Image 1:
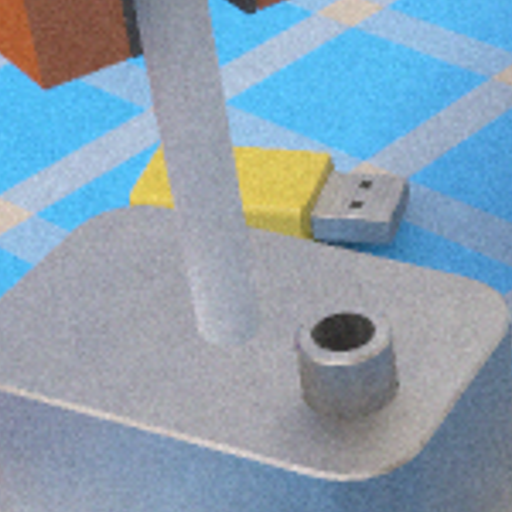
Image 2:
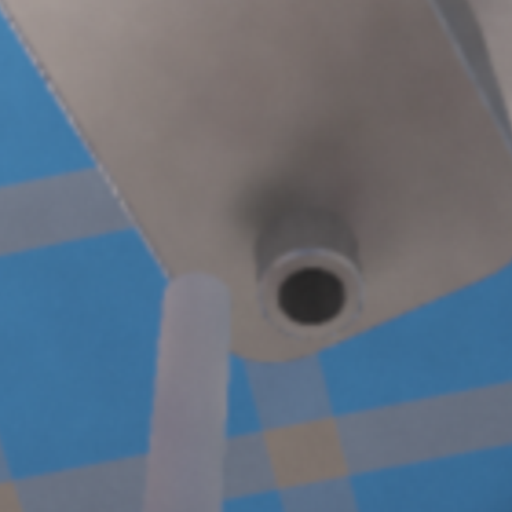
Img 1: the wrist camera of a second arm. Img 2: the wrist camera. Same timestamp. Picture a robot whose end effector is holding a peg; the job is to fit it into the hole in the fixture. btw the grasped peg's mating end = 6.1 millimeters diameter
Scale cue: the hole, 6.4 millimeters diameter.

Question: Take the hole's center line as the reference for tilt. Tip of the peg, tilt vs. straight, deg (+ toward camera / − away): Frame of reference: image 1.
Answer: -8°
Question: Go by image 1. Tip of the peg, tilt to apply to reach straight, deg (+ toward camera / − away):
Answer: 8°
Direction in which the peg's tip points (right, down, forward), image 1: [0.00, 0.70, 0.72]
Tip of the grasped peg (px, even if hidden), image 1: (231, 327)
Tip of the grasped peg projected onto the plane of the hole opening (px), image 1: (236, 361)
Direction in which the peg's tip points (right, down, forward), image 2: [0.07, -0.45, 0.89]
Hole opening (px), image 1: (343, 332)
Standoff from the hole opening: 4.1 mm
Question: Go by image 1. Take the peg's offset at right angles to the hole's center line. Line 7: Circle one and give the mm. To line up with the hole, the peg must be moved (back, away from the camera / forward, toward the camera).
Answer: Back, away from the camera, 2.2 mm
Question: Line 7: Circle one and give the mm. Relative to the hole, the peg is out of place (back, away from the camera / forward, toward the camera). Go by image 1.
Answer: Forward, toward the camera, 2.2 mm
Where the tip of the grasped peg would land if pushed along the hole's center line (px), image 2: (197, 268)
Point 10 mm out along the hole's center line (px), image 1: (332, 250)
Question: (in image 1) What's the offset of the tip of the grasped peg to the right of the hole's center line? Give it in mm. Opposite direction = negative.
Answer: -10.7
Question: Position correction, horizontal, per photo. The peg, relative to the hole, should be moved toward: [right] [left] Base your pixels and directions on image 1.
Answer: Right
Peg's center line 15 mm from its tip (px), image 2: (189, 417)
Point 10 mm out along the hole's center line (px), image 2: (320, 363)
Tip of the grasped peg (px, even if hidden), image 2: (198, 294)
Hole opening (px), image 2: (311, 296)
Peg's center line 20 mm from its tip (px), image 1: (202, 170)
